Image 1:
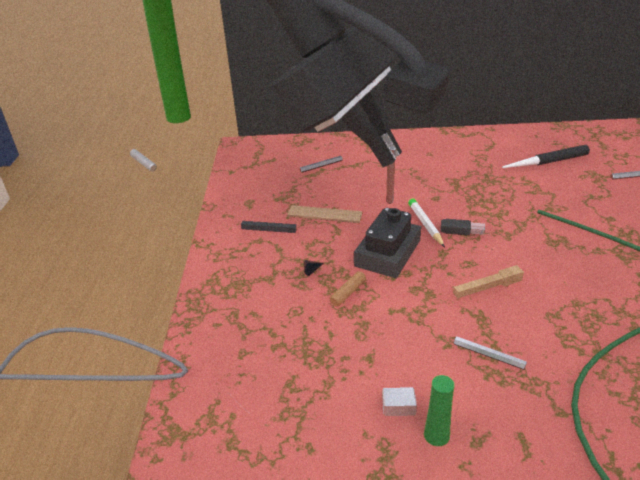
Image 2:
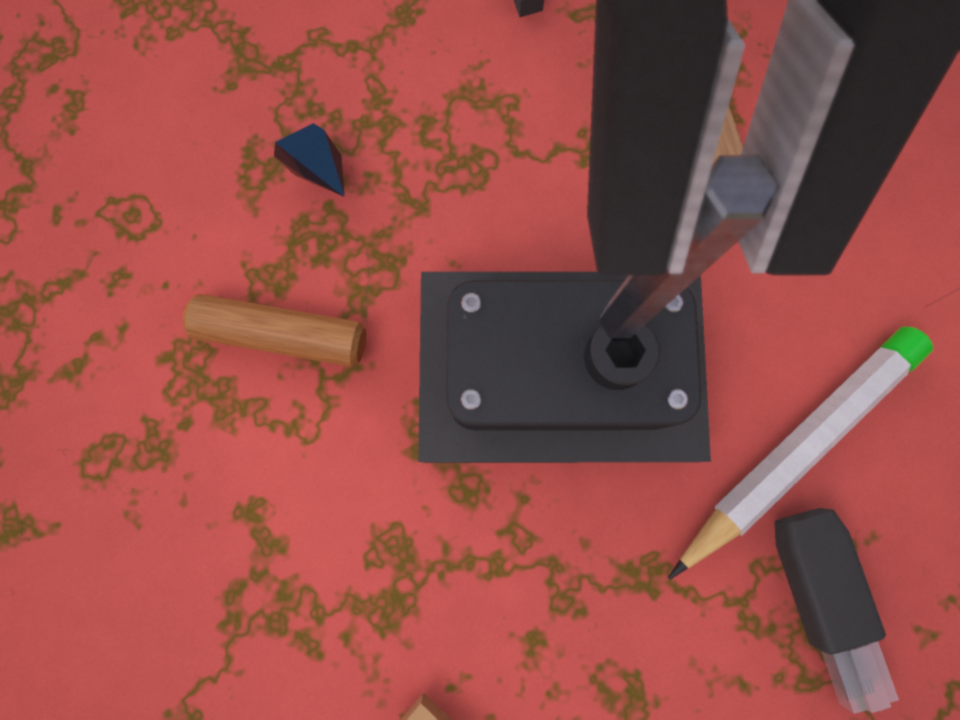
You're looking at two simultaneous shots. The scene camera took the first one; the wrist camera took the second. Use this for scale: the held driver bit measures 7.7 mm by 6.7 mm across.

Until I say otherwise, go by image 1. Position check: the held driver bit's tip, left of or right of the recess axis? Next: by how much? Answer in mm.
4.4 mm left
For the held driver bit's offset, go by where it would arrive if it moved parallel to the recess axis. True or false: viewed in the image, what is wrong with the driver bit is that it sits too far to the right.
False
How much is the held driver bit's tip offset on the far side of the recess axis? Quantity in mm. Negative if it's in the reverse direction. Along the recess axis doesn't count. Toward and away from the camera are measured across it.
-2.4
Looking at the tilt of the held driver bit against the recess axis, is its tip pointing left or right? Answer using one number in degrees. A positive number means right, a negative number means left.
0
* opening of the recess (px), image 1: (393, 211)
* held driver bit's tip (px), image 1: (389, 202)
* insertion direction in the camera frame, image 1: [0.05, 0.80, 0.59]
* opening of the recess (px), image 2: (625, 350)
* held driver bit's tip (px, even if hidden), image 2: (618, 320)
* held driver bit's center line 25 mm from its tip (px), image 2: (651, 285)
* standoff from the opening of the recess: 12.8 mm
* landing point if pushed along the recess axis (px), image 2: (606, 334)
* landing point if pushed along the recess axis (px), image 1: (389, 212)
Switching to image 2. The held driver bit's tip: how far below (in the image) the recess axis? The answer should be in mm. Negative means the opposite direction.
-3.3
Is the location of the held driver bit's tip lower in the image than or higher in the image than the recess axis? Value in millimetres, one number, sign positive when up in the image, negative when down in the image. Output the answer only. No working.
3.3
